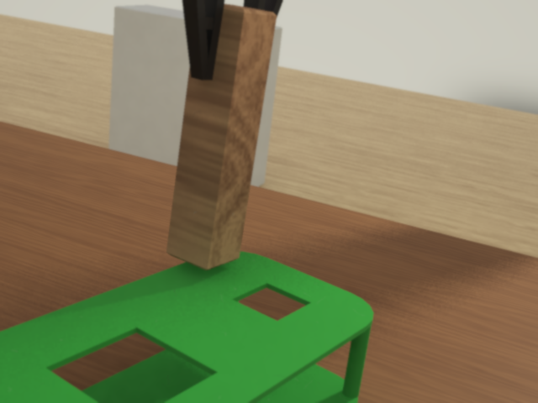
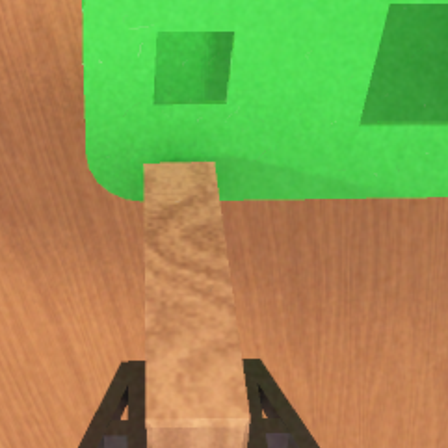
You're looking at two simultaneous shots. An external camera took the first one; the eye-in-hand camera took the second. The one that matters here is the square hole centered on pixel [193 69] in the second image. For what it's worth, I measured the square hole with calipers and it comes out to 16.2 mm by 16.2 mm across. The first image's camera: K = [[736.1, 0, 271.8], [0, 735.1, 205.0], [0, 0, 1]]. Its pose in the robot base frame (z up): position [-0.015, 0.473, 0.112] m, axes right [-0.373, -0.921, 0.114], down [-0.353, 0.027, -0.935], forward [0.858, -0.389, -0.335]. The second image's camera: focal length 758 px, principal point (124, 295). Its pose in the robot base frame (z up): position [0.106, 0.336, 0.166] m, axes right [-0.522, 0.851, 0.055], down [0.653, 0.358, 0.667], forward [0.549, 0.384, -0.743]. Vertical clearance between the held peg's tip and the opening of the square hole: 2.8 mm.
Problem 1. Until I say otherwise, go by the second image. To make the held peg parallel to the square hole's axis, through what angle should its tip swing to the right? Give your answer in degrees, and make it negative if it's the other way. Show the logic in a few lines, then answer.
Tip at (178, 189)
50 mm back along its center line: (189, 342)
If it were straight, that would be at (207, 342)
The difference has a component of 17.8 px to the left
At about 5.44 px/mm, that's 17.8 / 5.44 = 3.3 mm
Its rear end leans asin(3.3 / 50) = 4° that way, so its tip points to the right
So: -4
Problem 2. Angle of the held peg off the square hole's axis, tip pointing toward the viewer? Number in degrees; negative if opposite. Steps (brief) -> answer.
If it were straight, the held peg would be seen about 35° from end-on
It's seen about 34° from end-on
Its rear end leans 35 - 34 = 1° toward the viewer, so its tip points away from the viewer
So: -1
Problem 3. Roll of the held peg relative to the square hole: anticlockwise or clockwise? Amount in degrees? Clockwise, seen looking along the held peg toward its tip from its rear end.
4 degrees anticlockwise
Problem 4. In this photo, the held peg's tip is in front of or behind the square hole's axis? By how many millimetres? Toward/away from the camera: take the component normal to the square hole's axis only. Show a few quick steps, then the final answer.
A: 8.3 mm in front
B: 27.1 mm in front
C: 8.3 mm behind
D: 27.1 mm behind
The second image: tip at (178, 189), square hole at (193, 69)
The first image: tip at (202, 257), square hole at (271, 301)
Let g be the gap along the axis, d the offset away from the second image's camera, and s the offset to the right in the second image
s ≈ -9.0 mm
In the second image it looks 24.9 mm out along the axis: 0.45 g + 0.89 d + 0.05 s = 24.9
In the first image it looks 10.3 mm out along the axis: 0.89 g + 0.15 d - 0.43 s = 10.3
Solving: g = 2.7 mm, d = 27.1 mm
So: D
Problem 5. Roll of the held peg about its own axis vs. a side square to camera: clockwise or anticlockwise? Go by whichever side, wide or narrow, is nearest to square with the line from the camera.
Clockwise
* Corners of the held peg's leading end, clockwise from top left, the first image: (170, 255), (199, 245), (234, 260), (206, 270)
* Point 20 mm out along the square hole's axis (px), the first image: (280, 236)
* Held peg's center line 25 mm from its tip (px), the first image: (213, 179)
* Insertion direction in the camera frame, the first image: [-0.11, 0.94, 0.34]
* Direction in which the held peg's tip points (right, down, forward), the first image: [-0.16, 0.95, 0.28]
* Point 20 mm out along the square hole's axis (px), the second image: (206, 116)
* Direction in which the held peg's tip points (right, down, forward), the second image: [0.01, -0.67, 0.75]
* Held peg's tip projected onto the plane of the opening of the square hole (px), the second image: (177, 183)
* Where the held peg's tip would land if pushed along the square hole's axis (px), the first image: (202, 266)
